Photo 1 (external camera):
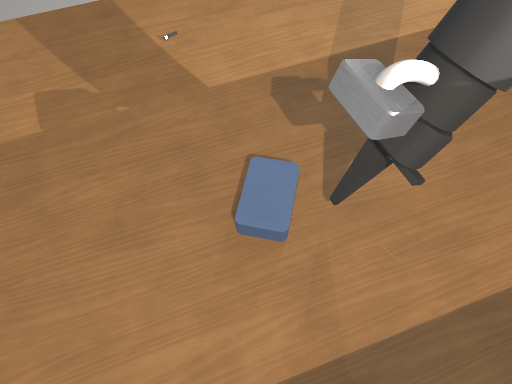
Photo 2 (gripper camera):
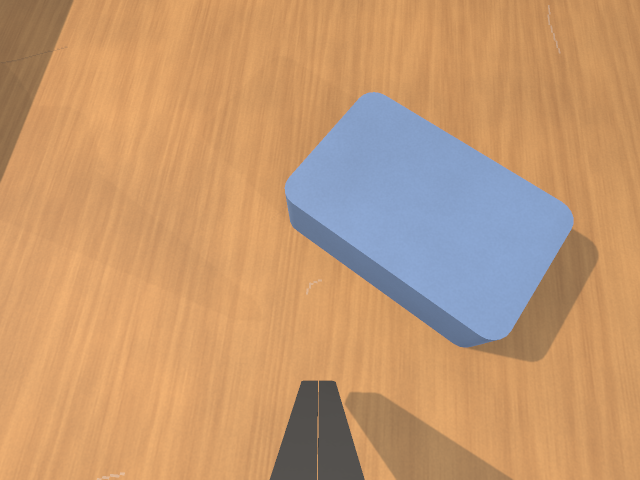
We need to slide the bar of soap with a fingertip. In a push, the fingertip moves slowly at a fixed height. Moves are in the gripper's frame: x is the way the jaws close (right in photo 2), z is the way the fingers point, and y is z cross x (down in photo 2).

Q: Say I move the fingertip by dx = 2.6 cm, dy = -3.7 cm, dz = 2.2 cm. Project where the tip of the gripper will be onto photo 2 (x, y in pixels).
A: [400, 247]

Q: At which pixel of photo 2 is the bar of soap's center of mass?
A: [418, 217]

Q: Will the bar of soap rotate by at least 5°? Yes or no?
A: No
